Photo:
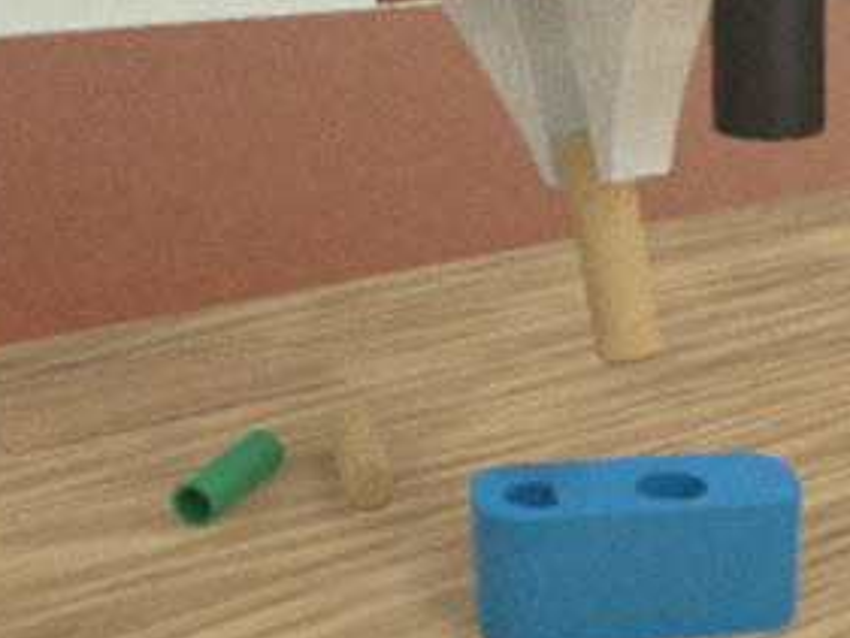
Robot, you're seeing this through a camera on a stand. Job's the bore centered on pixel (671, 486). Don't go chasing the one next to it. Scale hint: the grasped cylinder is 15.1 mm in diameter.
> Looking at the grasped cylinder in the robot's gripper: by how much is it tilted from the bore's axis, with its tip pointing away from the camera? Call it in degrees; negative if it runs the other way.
-8
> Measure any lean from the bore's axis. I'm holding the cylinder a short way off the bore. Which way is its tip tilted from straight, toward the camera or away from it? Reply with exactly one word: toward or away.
toward
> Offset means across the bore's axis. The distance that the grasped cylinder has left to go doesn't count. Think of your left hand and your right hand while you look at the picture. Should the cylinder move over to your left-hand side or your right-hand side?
It should move over to the right-hand side.
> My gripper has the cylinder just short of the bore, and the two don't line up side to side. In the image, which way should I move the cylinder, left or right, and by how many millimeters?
Right, 10.2 mm
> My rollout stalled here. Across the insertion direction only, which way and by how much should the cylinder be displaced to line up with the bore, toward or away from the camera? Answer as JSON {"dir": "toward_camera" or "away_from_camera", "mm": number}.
{"dir": "away_from_camera", "mm": 19.2}
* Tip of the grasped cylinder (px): (630, 360)
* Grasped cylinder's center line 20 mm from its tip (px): (616, 274)
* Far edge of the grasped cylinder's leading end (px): (631, 356)
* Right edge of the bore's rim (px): (708, 487)
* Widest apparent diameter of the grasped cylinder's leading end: 47 px
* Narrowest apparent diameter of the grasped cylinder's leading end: 9 px
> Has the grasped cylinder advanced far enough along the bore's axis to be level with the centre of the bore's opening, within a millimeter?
No
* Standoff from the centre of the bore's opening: 39.8 mm
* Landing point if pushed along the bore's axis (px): (630, 516)
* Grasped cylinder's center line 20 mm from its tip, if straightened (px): (630, 276)
